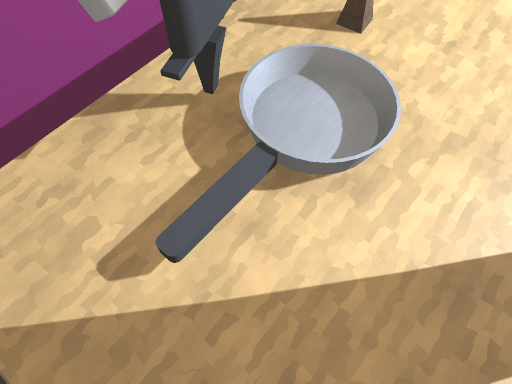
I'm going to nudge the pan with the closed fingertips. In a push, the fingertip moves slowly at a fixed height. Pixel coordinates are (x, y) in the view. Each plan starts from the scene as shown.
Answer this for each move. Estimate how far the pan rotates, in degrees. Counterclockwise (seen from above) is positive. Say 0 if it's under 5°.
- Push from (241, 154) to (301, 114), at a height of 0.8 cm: -9
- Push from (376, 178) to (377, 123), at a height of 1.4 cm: 28
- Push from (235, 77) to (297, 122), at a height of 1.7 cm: 9
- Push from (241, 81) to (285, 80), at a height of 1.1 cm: -20
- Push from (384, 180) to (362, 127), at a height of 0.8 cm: 25
